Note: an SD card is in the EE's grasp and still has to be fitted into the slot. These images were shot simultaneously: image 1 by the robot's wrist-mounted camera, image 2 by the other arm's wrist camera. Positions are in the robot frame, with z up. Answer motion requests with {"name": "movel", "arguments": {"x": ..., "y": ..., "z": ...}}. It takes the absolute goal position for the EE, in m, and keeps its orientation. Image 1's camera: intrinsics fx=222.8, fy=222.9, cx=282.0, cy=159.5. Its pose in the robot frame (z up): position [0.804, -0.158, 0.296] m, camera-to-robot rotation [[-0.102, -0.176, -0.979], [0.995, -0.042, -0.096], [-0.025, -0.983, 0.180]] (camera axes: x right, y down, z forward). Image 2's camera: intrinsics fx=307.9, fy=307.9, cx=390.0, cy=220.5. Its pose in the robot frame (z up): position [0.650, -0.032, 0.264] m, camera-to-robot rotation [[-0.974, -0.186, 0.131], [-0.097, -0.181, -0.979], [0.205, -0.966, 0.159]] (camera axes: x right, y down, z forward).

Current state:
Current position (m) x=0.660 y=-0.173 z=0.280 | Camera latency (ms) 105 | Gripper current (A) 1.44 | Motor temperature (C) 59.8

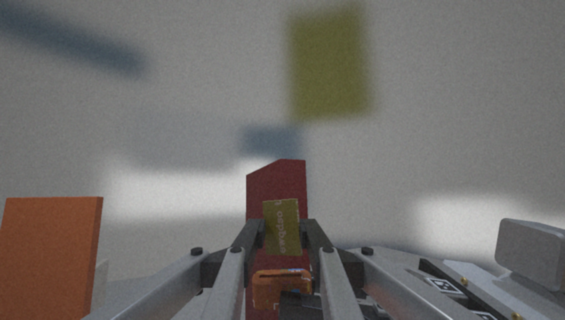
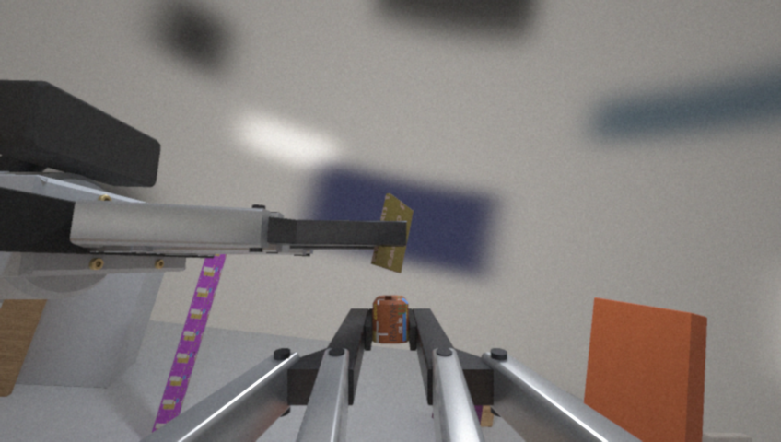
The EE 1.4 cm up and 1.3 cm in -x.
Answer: {"name": "movel", "arguments": {"x": 0.647, "y": -0.173, "z": 0.294}}
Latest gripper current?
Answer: 1.44 A
